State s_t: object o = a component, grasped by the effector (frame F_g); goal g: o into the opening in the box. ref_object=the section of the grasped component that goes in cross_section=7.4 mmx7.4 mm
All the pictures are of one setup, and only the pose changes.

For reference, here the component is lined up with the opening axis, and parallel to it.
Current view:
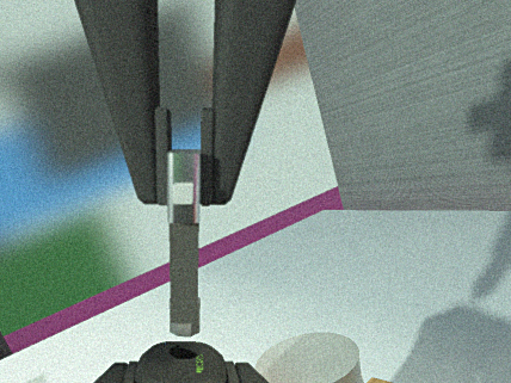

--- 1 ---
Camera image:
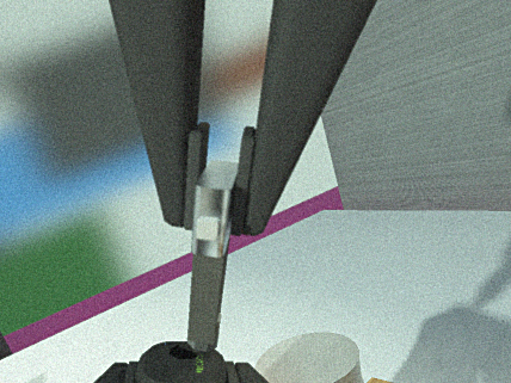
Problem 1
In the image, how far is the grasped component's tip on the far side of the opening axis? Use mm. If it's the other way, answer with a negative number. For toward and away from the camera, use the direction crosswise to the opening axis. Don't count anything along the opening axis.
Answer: 0
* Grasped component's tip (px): (203, 342)

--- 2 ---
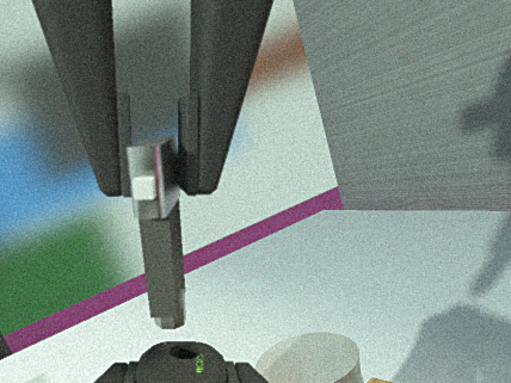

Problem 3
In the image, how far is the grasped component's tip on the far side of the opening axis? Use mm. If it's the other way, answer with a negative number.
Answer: 0
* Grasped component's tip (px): (170, 322)

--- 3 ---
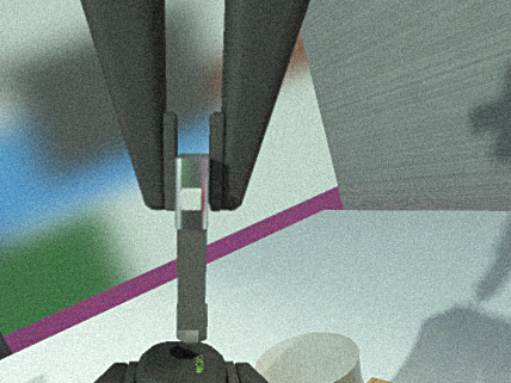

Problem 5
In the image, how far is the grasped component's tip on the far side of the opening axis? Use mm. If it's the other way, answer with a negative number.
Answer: -2
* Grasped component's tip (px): (191, 336)

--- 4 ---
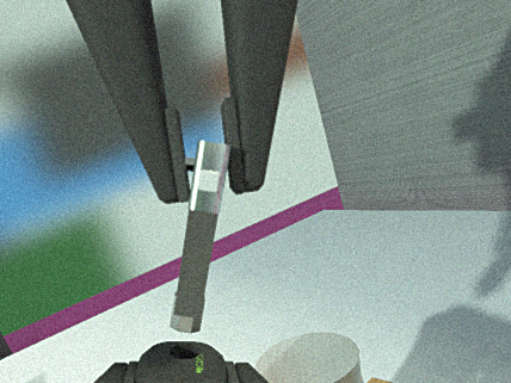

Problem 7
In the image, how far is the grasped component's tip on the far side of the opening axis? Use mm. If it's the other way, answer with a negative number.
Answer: -1
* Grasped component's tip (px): (184, 327)
